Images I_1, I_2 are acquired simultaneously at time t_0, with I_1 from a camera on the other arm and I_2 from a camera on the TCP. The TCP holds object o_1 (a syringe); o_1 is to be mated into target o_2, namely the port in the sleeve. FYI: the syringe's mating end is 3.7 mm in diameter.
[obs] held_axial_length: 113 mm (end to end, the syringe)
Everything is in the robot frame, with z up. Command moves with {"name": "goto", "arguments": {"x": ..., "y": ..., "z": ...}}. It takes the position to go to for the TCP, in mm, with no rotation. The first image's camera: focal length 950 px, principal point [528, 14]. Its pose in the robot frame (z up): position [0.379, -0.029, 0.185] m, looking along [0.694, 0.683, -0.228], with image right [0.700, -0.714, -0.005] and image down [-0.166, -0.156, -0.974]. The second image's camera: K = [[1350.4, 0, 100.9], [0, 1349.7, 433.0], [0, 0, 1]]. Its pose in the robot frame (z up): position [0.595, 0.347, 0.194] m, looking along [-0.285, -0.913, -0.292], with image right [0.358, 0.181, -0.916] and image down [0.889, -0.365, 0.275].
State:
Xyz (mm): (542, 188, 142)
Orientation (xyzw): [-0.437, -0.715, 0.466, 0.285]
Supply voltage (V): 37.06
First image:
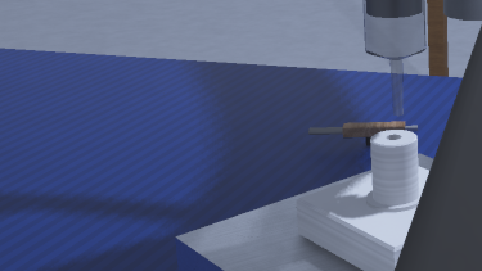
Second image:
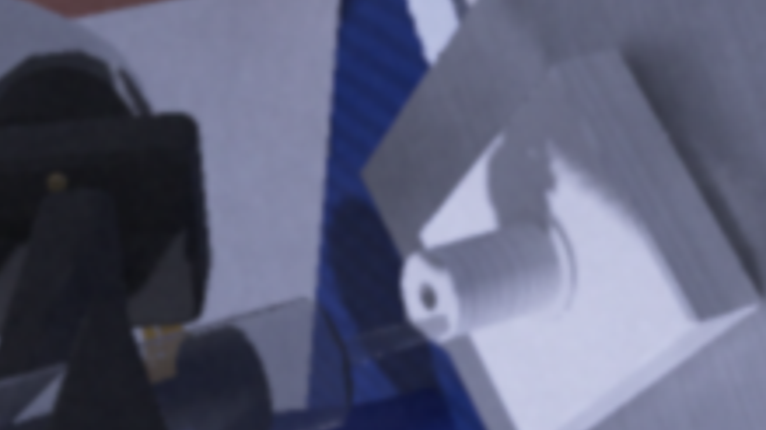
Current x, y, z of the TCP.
(542, 188, 142)
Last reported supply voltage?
37.06 V
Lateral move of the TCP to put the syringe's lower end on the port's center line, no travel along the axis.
{"name": "goto", "arguments": {"x": 535, "y": 182, "z": 142}}
